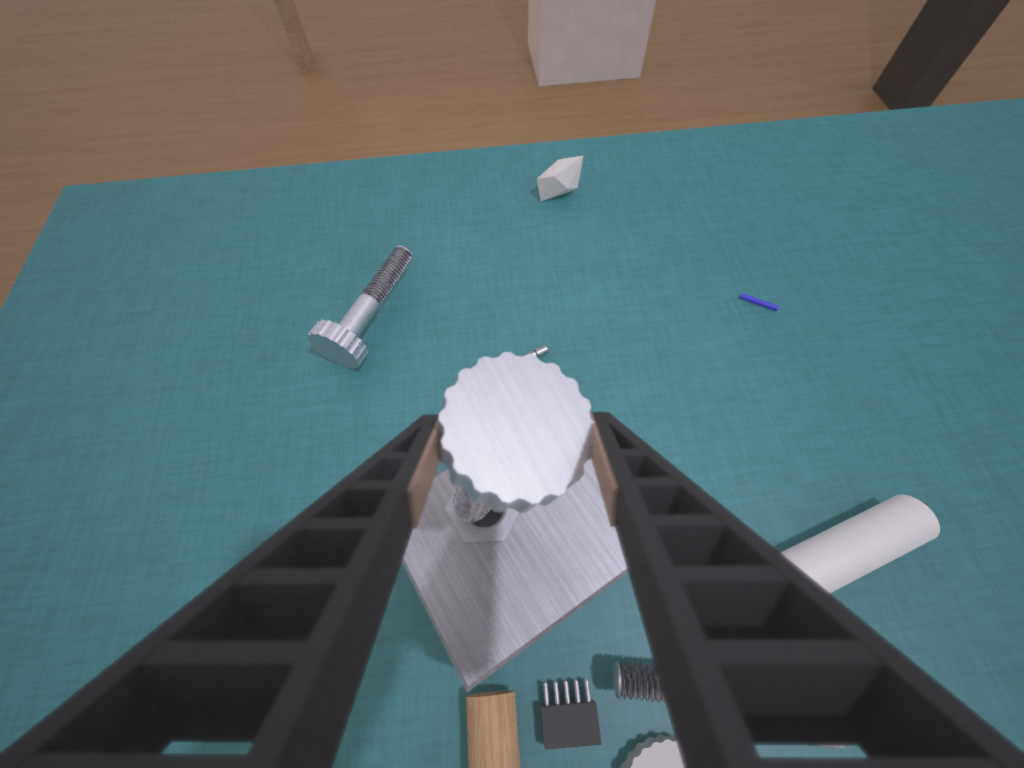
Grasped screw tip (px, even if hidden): (470, 503)
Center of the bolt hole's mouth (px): (484, 506)
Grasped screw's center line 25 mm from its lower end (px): (478, 489)
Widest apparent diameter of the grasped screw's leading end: 35 px
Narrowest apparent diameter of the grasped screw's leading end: 34 px
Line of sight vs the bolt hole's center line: 15°
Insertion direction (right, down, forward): [0.02, 0.48, 0.87]
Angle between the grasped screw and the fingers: 46°
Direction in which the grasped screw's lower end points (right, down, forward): [-0.20, 0.42, 0.88]
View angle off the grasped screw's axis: 13°
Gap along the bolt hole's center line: 6.5 mm
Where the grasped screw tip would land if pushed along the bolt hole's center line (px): (472, 507)
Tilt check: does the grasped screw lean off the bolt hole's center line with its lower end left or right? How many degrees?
11° left
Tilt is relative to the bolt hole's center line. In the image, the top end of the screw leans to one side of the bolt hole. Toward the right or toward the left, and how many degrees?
Toward the right, 11°
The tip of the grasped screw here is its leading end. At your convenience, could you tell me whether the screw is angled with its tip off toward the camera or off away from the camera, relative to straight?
Away
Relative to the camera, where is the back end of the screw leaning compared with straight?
Toward the camera
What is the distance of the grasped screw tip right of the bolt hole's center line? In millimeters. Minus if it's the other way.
-4.9
